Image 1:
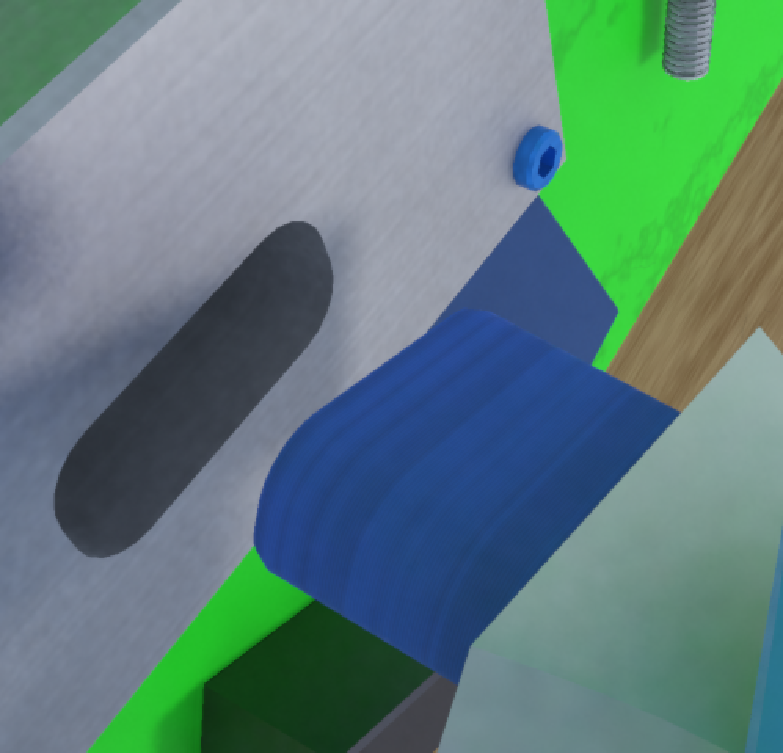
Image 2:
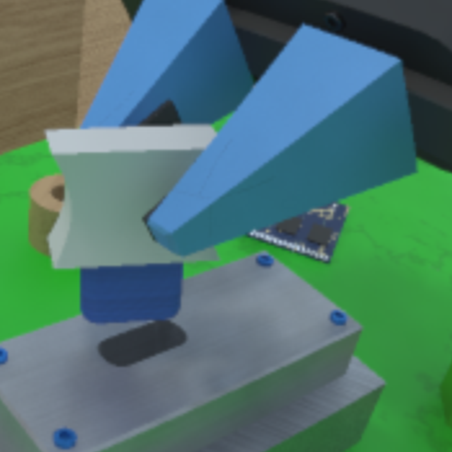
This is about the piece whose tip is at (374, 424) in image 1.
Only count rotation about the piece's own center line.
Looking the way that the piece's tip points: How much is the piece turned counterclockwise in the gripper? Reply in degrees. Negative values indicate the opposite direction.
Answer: -27
